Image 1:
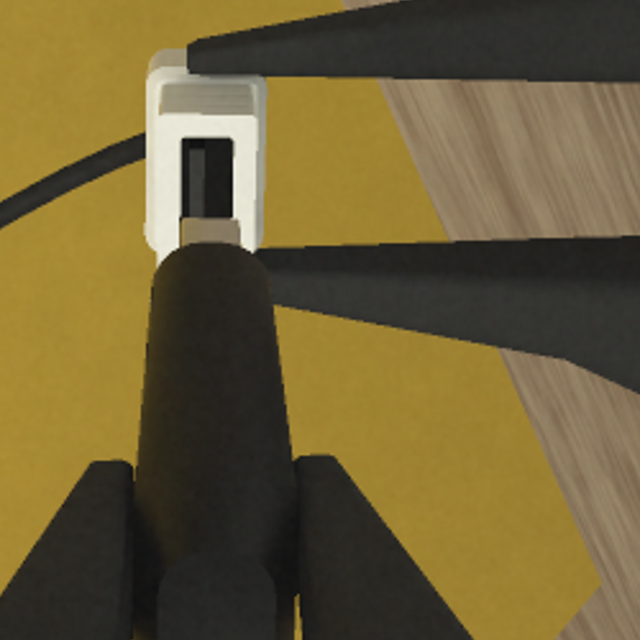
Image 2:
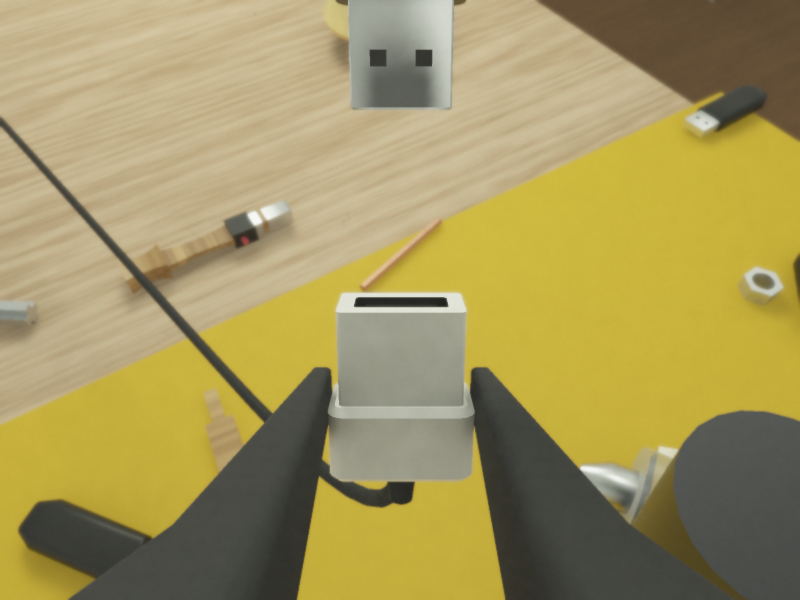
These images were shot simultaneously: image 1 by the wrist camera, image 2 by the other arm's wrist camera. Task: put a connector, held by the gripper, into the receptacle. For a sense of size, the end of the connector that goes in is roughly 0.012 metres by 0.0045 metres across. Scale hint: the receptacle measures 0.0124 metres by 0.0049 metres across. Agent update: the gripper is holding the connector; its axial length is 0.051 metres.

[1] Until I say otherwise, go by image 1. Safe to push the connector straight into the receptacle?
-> Yes. It's lined up and straight, so slide it straight in.
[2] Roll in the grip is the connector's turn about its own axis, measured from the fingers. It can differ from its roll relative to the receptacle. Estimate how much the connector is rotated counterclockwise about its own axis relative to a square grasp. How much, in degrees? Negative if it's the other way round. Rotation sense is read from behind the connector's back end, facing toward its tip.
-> -2
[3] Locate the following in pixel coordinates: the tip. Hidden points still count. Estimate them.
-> (209, 291)
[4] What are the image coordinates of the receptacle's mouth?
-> (206, 202)
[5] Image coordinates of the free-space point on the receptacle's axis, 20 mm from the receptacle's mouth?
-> (208, 272)
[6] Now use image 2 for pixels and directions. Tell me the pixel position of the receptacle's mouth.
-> (401, 302)
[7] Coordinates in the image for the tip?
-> (401, 110)
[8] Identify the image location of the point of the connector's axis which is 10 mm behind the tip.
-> (401, 20)
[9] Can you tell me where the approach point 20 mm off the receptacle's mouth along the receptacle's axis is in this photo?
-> (401, 146)
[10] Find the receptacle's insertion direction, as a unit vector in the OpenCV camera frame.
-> [0.00, 0.96, 0.29]
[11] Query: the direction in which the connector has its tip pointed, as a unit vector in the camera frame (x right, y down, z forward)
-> [0.00, 0.96, 0.29]
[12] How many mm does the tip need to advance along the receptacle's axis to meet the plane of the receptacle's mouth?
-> 24.3 mm
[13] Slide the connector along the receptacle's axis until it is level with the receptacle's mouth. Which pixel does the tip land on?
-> (401, 302)
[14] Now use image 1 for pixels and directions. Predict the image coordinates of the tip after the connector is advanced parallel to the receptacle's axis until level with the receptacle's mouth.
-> (206, 202)
